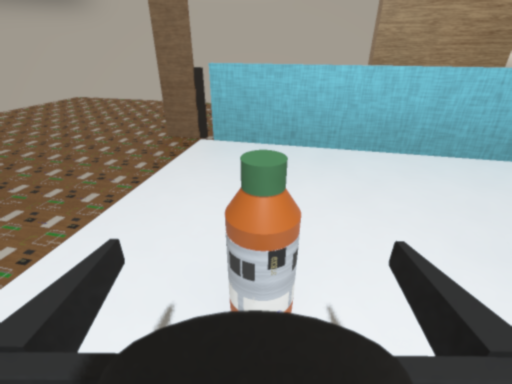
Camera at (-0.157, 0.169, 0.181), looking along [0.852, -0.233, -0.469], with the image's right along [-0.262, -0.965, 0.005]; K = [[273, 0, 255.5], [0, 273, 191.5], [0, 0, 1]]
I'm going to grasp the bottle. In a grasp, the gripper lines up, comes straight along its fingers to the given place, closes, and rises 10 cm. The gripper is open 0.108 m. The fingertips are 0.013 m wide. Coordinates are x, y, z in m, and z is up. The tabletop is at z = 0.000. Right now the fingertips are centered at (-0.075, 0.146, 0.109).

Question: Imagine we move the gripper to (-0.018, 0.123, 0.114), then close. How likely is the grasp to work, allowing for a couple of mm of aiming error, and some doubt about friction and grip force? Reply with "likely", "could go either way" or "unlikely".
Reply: could go either way

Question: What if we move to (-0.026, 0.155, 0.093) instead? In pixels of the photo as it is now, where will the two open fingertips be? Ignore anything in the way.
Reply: (125, 220) and (313, 221)

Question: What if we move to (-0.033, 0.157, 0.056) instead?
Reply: (132, 277) and (308, 278)

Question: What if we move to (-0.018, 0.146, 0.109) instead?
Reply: (137, 187) and (324, 189)

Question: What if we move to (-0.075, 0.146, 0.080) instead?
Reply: (136, 300) and (375, 302)

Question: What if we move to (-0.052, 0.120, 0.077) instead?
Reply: (192, 260) and (389, 262)

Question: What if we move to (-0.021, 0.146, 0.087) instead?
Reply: (144, 222) and (322, 223)

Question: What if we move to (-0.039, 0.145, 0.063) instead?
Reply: (151, 271) and (333, 272)

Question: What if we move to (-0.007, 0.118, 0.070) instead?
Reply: (192, 225) and (346, 226)
